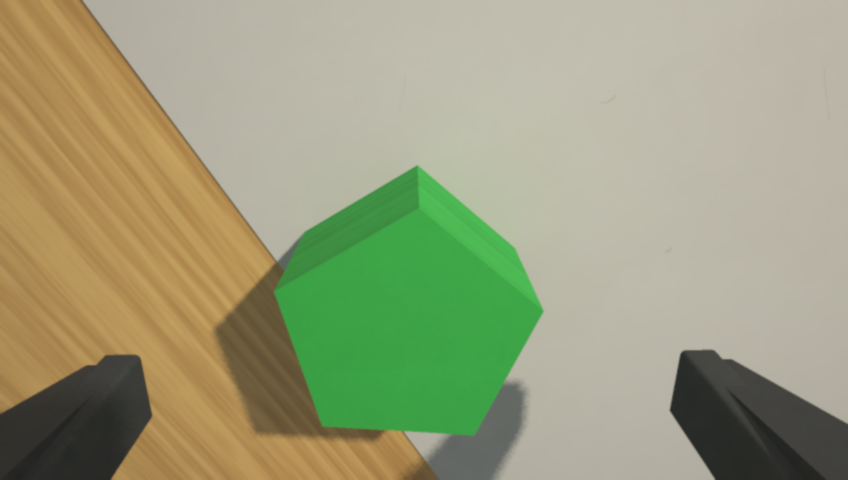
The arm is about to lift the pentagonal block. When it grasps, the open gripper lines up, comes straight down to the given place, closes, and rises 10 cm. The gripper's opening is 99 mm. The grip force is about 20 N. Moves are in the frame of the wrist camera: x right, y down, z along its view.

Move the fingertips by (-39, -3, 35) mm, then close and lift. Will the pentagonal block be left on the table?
Yes.

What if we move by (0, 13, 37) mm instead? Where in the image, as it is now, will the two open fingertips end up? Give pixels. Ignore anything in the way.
(219, 399) and (609, 395)

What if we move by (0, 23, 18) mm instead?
(186, 470) and (639, 464)
